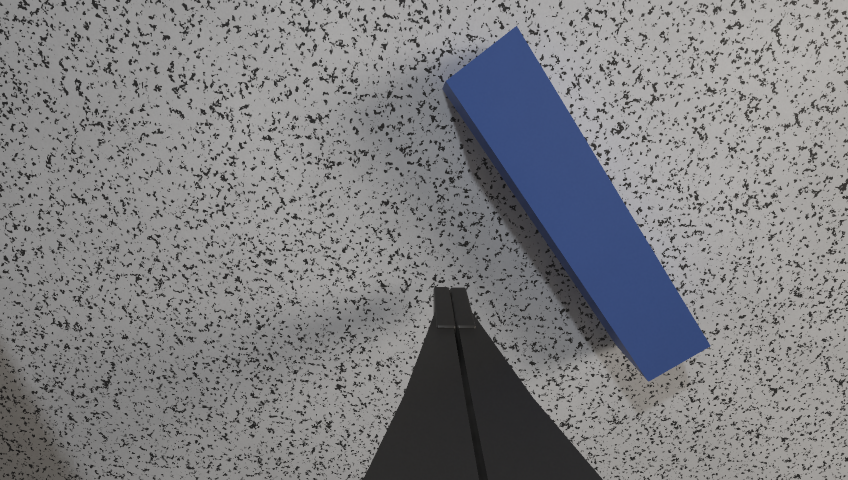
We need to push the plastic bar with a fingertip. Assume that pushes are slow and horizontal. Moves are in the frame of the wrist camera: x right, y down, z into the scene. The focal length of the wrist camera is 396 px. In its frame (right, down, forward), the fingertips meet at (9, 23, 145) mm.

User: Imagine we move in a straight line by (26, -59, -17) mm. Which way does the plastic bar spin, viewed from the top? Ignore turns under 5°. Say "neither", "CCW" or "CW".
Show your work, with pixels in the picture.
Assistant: The push goes from (449, 304) to (532, 130).
In the picture, it goes mostly up.
The center of mass is at (576, 217).
The push's line passes left of the center of mass.
Pushing up, left of the center of mass, turns it clockwise.
Answer: CW

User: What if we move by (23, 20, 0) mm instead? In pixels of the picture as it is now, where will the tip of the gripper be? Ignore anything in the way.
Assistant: (512, 358)
